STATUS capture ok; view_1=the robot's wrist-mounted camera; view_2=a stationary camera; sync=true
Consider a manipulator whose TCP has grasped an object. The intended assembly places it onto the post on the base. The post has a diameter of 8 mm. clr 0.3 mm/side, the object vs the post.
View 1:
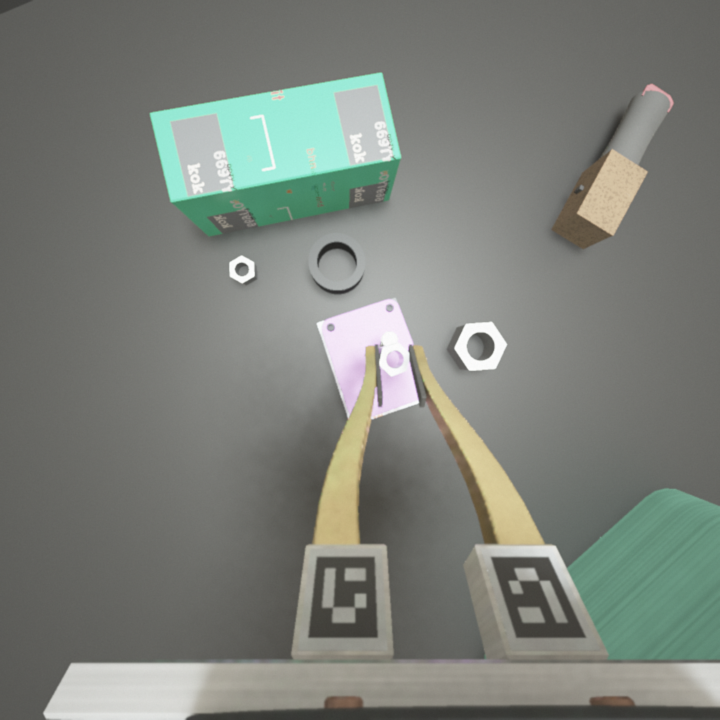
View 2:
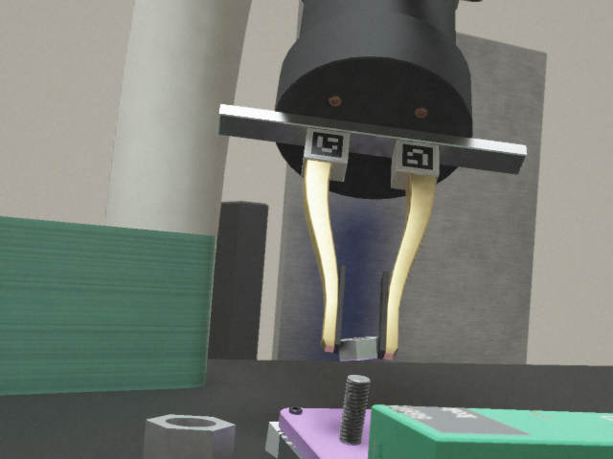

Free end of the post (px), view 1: x=389, y=339
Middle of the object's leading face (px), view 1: x=390, y=358
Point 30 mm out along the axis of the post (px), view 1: x=398, y=320
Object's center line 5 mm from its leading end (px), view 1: x=393, y=359
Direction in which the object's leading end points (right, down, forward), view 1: [-0.21, -0.04, 0.98]
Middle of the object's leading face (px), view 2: x=360, y=358
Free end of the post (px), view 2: x=359, y=378
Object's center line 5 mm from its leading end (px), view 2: x=358, y=344
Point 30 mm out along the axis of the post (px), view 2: x=371, y=289
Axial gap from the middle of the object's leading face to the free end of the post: 0.39 cm
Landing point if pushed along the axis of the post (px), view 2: x=358, y=369
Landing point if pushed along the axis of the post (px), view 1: x=389, y=360

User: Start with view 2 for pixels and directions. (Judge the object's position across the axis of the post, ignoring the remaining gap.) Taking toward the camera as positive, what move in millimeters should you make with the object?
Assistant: 10.3 mm

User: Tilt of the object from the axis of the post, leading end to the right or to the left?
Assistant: Right

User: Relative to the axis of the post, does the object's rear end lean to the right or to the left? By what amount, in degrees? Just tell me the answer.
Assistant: 13° left

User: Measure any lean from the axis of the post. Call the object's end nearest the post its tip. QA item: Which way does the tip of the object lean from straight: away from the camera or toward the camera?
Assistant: The tip leans 10° toward the camera.

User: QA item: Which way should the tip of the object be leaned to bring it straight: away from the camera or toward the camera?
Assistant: The tip should be leaned 10° away from the camera.
